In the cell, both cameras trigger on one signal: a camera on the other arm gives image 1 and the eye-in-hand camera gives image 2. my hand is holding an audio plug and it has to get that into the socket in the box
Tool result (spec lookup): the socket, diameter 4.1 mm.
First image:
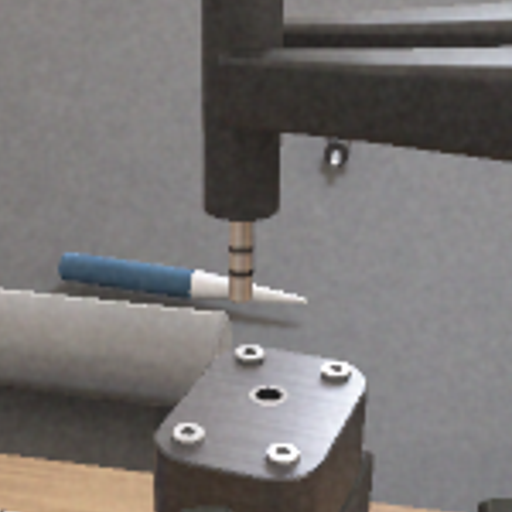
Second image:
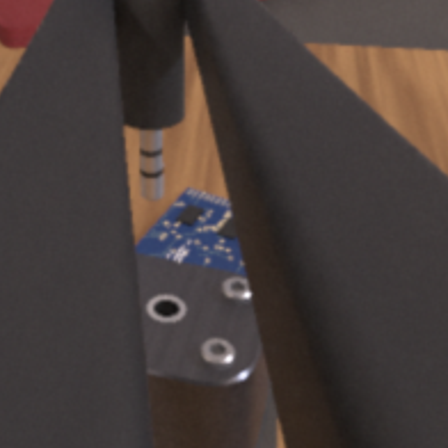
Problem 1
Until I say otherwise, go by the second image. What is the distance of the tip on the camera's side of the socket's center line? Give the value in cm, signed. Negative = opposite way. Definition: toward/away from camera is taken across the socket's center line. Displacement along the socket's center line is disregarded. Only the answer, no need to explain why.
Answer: -0.45

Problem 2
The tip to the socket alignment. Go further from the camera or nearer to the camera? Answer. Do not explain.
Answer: Nearer

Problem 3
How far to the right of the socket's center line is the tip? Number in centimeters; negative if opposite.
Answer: -0.20

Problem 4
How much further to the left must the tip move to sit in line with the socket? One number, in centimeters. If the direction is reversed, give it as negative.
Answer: -0.20

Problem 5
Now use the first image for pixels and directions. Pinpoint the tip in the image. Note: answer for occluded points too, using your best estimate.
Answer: [240, 299]

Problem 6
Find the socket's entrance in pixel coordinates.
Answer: [268, 395]

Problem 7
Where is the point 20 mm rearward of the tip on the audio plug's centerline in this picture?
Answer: [241, 165]

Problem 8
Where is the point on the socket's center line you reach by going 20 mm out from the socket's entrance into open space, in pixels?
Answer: [273, 273]

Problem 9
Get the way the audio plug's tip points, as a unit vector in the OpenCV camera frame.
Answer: [-0.01, 0.86, 0.52]

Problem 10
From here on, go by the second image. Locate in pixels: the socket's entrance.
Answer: [166, 308]

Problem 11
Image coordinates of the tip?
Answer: [151, 196]

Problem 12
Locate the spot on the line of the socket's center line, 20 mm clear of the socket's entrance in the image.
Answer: [165, 193]

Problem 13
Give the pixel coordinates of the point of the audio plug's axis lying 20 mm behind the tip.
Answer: [149, 76]

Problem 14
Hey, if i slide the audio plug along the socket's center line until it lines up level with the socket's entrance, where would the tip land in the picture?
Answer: [153, 288]

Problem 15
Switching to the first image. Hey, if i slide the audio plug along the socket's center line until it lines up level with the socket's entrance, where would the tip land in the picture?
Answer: [238, 400]
